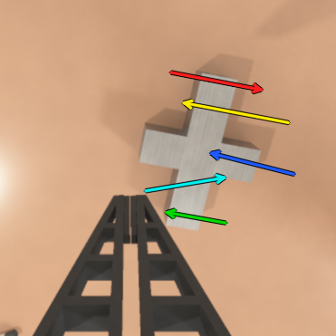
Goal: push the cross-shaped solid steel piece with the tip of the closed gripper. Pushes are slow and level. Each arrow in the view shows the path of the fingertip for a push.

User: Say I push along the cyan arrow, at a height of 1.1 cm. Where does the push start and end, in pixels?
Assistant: From (145, 190) to (224, 177)

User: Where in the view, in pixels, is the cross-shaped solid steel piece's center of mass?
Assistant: (196, 151)

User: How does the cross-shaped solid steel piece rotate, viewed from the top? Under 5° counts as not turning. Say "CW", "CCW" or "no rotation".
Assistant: CCW
